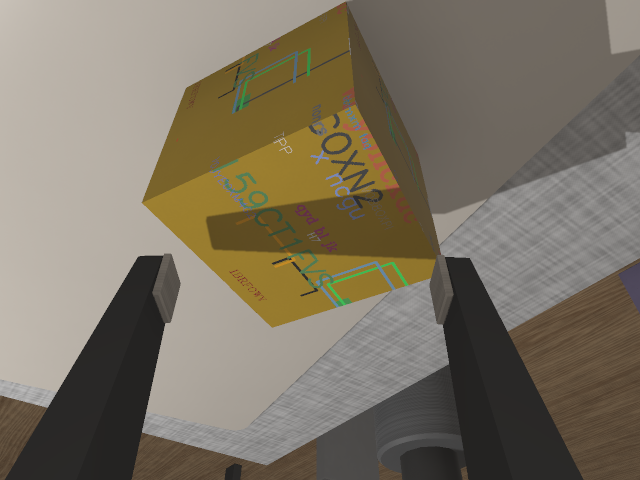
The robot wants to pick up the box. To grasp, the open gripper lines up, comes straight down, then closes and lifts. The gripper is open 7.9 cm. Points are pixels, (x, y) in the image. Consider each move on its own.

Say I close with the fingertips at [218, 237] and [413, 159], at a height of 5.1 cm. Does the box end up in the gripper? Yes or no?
Yes

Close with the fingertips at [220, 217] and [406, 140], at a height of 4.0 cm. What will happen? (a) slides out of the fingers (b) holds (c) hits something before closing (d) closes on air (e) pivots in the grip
b

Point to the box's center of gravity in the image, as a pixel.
[306, 174]

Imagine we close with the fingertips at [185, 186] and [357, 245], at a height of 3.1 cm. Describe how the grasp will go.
It slips out as the fingers close.

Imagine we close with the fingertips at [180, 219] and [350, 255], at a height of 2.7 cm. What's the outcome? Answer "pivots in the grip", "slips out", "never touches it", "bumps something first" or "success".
slips out

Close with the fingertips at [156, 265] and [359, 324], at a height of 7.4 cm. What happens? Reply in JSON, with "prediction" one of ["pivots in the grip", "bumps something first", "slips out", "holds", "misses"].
{"prediction": "misses"}

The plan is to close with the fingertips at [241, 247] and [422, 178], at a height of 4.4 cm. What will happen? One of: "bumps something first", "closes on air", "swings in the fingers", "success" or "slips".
success
